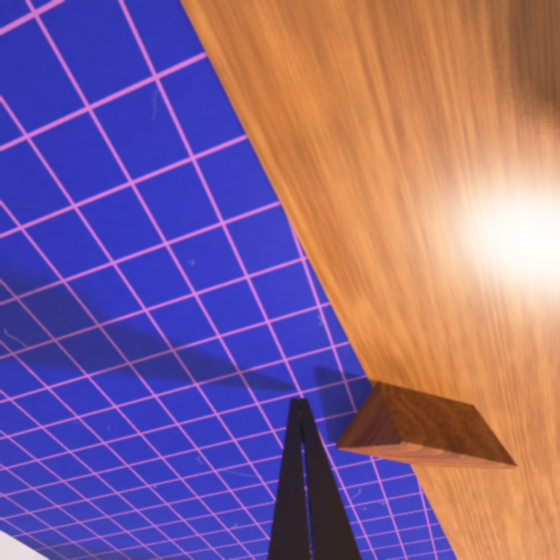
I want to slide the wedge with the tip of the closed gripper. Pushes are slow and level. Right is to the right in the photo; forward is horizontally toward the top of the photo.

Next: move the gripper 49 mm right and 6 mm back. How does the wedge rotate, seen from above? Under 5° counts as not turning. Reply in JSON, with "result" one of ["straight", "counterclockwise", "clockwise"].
{"result": "clockwise"}
